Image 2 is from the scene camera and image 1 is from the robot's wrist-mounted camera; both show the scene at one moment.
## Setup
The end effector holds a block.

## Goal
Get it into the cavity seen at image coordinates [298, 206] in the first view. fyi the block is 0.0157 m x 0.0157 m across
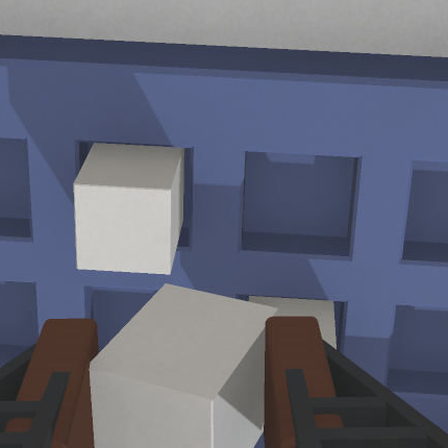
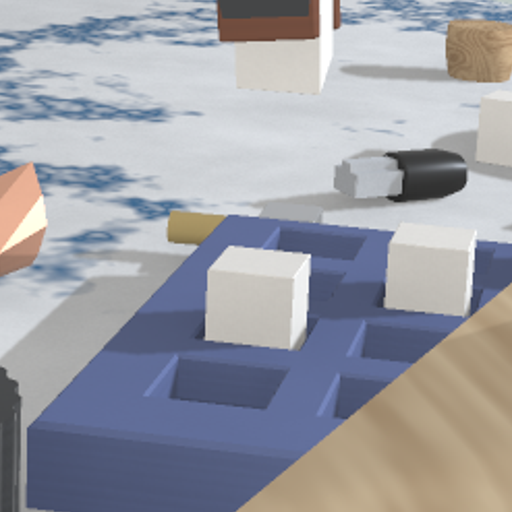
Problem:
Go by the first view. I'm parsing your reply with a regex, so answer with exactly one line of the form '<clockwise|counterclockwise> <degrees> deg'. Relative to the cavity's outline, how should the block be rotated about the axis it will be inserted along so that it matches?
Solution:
clockwise 2 deg

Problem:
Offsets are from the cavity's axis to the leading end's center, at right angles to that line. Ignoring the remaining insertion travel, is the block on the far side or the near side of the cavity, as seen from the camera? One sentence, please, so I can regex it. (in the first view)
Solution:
It is on the near side.

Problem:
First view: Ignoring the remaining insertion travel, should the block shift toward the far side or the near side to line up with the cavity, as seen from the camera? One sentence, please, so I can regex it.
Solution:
It should shift toward the far side.

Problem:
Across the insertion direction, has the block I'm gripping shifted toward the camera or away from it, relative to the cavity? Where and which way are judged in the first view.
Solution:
It has shifted toward the camera.

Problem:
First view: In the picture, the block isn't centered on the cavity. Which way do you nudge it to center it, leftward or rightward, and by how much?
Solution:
Rightward, 10.1 mm

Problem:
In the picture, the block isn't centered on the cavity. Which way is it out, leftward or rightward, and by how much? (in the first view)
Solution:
Leftward, 10.1 mm

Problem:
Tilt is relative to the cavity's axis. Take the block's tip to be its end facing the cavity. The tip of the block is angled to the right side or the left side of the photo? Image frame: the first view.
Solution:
It is angled to the right side.
